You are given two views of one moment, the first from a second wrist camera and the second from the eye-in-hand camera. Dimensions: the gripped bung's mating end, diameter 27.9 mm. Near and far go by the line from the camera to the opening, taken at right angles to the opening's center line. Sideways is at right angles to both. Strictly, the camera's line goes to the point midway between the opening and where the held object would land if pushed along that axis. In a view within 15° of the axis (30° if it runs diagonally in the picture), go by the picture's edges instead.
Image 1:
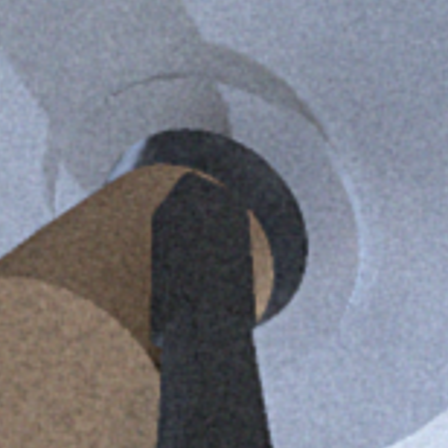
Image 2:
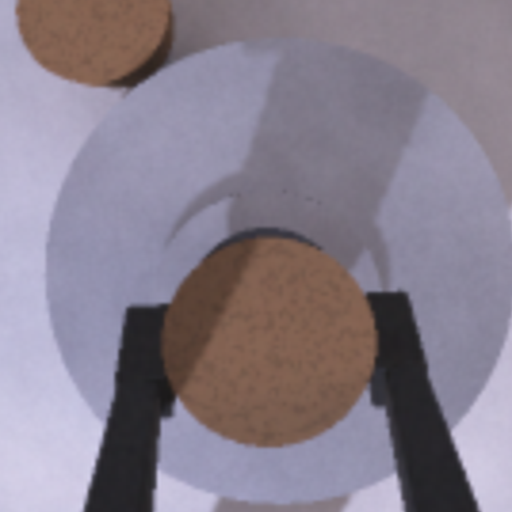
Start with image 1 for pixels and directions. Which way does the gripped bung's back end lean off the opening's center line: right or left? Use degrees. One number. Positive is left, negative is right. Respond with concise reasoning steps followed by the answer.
Leading end at (177,258)
30 mm back along its center line: (69,378)
If it were straight, that would be at (69,378)
The difference has a component of 0.3 px left
At about 9.57 px/mm, that's 0.3 / 9.57 = 0.0 mm
Its back end leans asin(0.0 / 30) = 0° that way
Answer: 0
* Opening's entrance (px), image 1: (200,234)
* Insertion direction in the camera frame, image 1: [0.38, -0.38, 0.84]
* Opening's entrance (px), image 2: (266,306)
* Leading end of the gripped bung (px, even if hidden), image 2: (267,311)
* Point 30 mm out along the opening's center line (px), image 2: (267,330)
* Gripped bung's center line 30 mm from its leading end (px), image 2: (268,337)
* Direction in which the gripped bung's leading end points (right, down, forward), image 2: [0.02, -0.01, 1.00]
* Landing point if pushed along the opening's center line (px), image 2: (267,305)
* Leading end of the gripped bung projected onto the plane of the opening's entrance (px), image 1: (199,232)
